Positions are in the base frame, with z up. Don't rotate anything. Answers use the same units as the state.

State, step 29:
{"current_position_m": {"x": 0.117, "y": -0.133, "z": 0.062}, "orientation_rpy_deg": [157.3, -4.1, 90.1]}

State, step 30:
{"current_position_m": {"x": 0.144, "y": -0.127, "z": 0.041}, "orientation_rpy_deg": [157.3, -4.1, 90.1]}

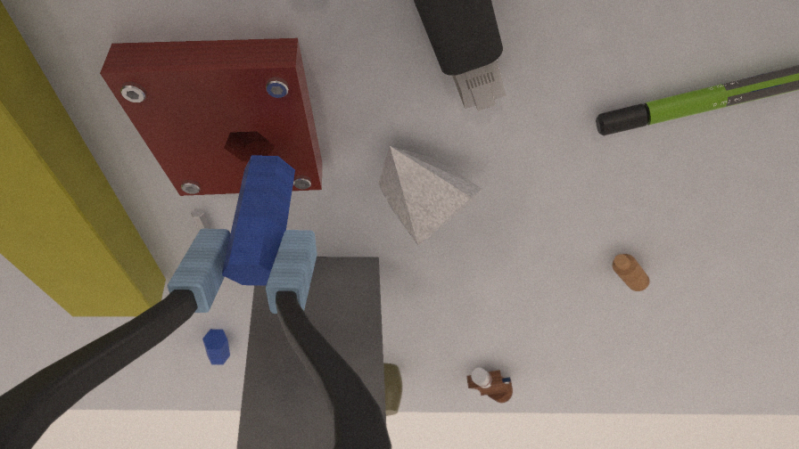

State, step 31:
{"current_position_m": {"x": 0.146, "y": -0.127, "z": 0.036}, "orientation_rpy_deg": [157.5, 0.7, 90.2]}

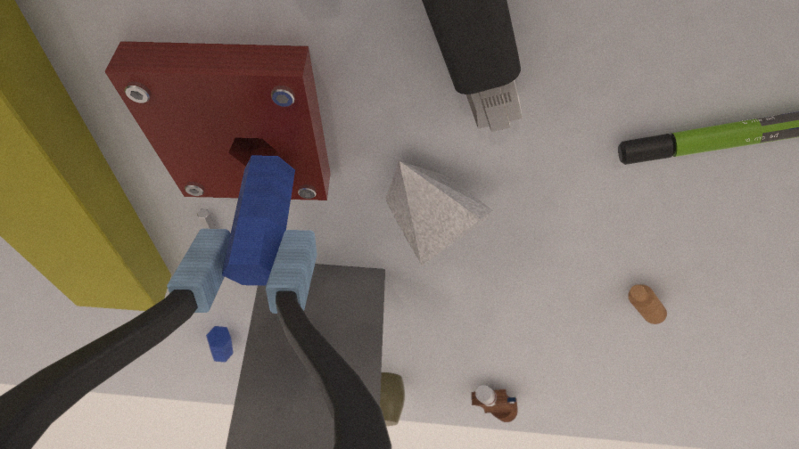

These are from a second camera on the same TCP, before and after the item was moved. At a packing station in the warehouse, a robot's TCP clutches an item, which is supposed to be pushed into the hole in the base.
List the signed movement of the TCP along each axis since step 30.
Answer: {"x": 0.002, "y": 0.000, "z": -0.005}

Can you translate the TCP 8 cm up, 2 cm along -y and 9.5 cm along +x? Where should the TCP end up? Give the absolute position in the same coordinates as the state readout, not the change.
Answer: {"x": 0.241, "y": -0.147, "z": 0.116}
